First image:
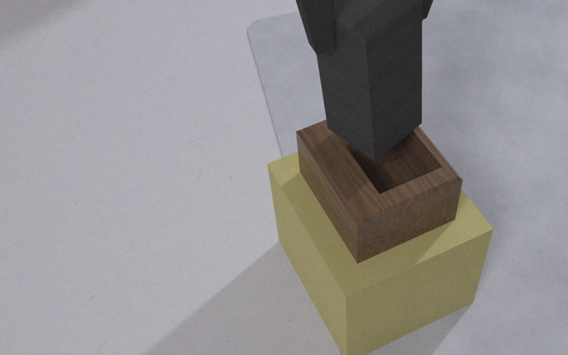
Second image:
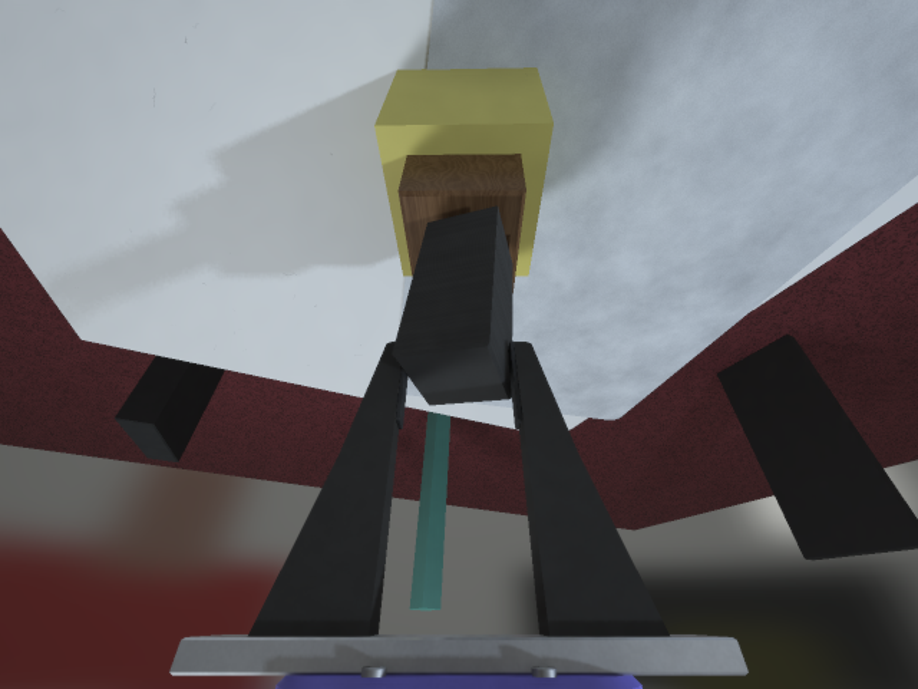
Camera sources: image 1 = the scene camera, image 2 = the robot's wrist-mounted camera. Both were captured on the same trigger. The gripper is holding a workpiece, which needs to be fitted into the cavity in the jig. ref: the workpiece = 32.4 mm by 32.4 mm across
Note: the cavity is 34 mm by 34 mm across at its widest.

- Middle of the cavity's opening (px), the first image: (392, 155)
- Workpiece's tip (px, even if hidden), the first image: (374, 126)
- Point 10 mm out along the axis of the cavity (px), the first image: (393, 142)
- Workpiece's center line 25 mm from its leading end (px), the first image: (371, 91)
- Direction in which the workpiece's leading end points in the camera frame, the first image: [0.15, 0.60, 0.78]
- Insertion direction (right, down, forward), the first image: [0.08, 0.61, 0.79]
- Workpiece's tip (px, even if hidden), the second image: (472, 243)
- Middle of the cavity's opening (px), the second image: (474, 262)
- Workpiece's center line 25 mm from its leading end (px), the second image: (467, 278)
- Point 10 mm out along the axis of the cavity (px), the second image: (474, 275)
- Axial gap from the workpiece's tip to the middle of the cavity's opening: 5.9 mm
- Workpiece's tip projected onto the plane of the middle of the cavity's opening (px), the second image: (472, 235)
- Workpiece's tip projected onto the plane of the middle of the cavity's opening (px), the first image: (374, 134)
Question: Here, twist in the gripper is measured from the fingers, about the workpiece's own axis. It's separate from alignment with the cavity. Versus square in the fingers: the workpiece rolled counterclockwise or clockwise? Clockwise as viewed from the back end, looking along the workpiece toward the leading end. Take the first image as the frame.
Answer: Counterclockwise
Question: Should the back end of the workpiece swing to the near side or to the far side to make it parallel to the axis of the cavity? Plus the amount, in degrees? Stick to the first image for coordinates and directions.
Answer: 1 deg to the far side
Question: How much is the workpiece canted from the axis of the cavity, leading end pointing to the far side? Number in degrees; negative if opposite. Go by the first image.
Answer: 1
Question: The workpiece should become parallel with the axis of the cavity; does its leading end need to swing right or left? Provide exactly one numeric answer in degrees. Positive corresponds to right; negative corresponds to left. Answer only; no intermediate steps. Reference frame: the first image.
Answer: -4
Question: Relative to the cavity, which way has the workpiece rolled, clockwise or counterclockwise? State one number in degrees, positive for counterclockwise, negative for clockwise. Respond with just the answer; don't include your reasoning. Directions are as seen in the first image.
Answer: 17
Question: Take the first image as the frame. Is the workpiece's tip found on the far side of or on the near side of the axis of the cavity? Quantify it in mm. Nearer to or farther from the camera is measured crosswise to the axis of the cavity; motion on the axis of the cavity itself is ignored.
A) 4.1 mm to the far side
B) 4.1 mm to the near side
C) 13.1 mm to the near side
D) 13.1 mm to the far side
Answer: D
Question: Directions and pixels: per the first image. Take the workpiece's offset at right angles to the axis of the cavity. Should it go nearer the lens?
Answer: Yes
